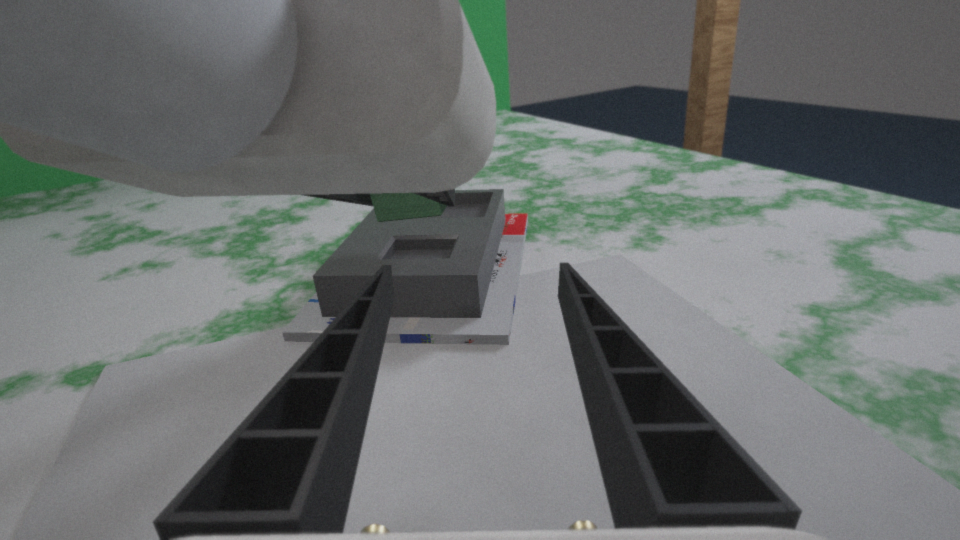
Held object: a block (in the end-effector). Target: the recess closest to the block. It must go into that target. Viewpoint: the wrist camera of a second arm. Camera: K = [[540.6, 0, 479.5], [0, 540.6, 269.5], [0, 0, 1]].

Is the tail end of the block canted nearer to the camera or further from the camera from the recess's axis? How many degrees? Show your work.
If it were straight, the block would be seen about 71° from end-on
It's seen about 72° from end-on
Its tail end leans 72 - 71 = 1° further from the camera, so its bottom points nearer to the camera
So: 1° further

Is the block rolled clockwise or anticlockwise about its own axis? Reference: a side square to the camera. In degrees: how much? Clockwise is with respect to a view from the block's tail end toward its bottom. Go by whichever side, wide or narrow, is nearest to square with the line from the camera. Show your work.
Across its bottom, its midline runs from (387, 213) to (446, 206)
Square to the camera, that would run from (385, 216) to (446, 203)
So it's rolled about 20° clockwise
So: 20° clockwise

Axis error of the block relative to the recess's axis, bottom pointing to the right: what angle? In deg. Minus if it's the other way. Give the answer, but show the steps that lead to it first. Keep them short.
Bottom at (416, 210)
10 mm back along its center line: (412, 192)
If it were straight, that would be at (414, 192)
The difference has a component of 1.7 px to the left
At about 1.83 px/mm, that's 1.7 / 1.83 = 0.9 mm
Its tail end leans asin(0.9 / 10) = 5° that way, so its bottom points to the right
So: 5
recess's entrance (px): (419, 246)
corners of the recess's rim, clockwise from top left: (394, 236), (456, 235), (446, 257), (380, 257)
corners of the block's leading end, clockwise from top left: (394, 204), (451, 198), (440, 215), (379, 222)
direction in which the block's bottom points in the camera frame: [0.17, 0.89, 0.43]
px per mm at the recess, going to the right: 1.7
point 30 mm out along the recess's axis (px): (412, 196)
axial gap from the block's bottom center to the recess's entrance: 22.0 mm
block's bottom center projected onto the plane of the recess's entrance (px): (421, 246)
